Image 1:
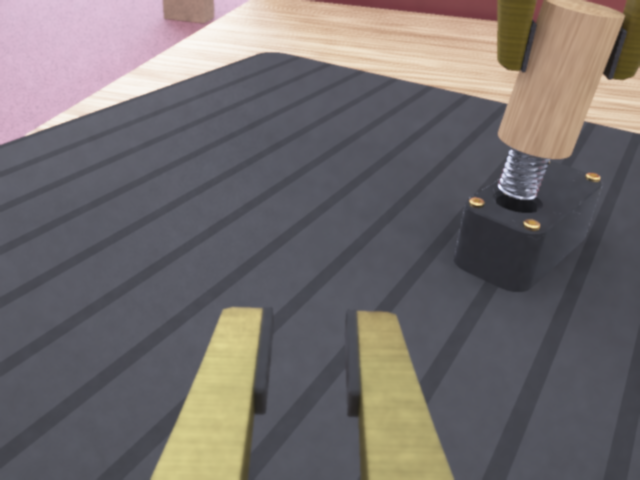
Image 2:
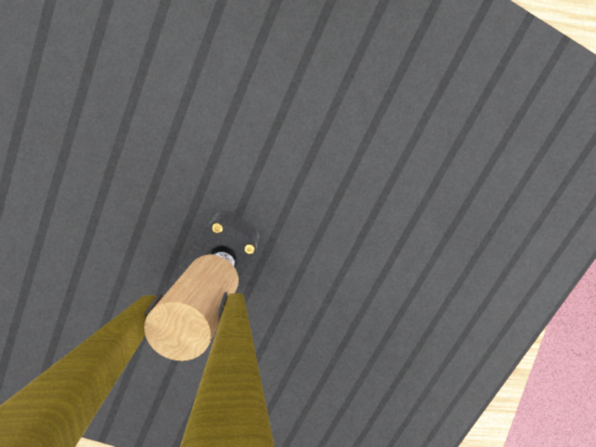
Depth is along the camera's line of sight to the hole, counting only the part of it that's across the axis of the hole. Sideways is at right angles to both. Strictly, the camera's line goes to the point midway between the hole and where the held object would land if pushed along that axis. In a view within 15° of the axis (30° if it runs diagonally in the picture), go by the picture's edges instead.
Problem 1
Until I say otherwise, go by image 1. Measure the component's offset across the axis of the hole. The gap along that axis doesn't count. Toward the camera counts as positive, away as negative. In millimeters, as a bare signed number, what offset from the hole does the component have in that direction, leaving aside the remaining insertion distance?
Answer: -1.1
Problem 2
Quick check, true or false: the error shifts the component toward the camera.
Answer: False
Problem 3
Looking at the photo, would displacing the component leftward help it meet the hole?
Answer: No
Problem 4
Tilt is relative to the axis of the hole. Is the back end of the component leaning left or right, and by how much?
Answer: Right, 5°
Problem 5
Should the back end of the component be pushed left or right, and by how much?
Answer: Left, 5°
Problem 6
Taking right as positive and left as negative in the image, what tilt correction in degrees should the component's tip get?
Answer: 5°
